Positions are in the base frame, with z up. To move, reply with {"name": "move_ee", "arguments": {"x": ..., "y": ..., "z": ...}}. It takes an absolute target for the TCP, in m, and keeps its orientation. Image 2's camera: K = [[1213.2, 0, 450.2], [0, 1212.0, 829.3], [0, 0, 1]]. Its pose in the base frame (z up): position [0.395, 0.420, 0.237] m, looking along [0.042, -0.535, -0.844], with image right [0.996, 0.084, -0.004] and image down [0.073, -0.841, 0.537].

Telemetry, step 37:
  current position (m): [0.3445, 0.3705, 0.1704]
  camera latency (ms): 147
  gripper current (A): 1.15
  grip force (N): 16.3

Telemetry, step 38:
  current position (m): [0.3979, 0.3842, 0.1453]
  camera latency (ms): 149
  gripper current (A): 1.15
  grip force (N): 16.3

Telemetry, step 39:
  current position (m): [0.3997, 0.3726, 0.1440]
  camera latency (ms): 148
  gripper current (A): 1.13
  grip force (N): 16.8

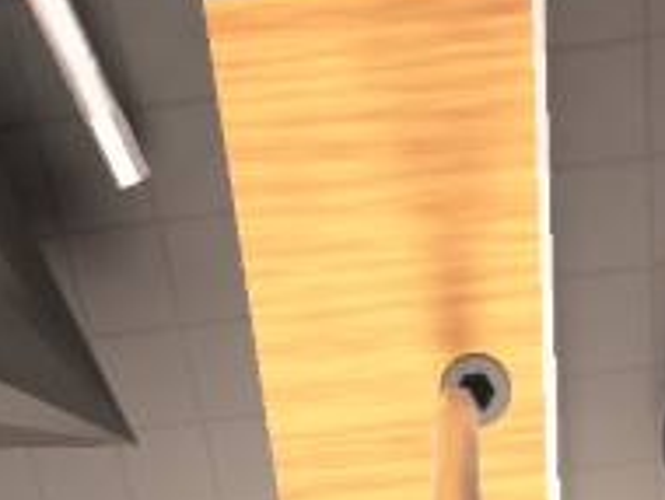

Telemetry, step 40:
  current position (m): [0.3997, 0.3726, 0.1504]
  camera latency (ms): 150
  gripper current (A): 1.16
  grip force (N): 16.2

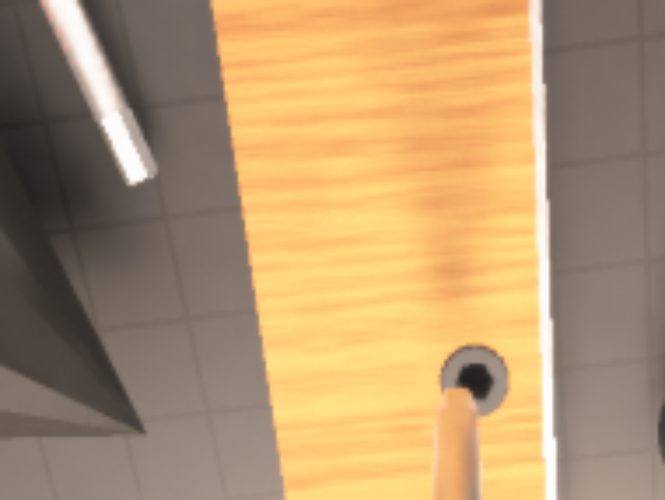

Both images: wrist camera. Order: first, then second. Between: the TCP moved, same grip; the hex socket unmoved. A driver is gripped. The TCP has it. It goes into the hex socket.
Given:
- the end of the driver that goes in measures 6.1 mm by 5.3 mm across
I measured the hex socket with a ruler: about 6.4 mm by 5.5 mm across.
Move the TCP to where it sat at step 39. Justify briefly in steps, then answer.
Now at [0.3997, 0.3726, 0.1504]
Move by [0.0000, 0.0000, -0.0064]
x: 0.3997 + 0.0000 = 0.3997
y: 0.3726 + 0.0000 = 0.3726
z: 0.1504 - 0.0064 = 0.1440
Answer: {"name": "move_ee", "arguments": {"x": 0.3997, "y": 0.3726, "z": 0.1440}}
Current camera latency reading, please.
150 ms
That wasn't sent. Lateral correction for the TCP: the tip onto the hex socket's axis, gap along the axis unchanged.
{"name": "move_ee", "arguments": {"x": 0.4025, "y": 0.3730, "z": 0.1504}}
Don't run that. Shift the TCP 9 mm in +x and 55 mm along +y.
{"name": "move_ee", "arguments": {"x": 0.4087, "y": 0.4276, "z": 0.1504}}
